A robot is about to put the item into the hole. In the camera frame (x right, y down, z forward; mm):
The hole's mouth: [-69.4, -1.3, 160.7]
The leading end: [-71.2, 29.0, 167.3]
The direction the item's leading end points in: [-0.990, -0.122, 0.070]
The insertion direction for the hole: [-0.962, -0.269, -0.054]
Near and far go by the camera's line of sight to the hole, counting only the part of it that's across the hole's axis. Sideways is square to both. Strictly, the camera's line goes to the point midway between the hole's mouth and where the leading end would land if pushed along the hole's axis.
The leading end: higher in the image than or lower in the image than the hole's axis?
lower
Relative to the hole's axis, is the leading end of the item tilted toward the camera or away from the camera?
away
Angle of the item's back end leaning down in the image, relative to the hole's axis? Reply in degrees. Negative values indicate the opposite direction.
-7
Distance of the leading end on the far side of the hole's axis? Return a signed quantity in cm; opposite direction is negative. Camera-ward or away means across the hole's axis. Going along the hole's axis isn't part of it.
1.2
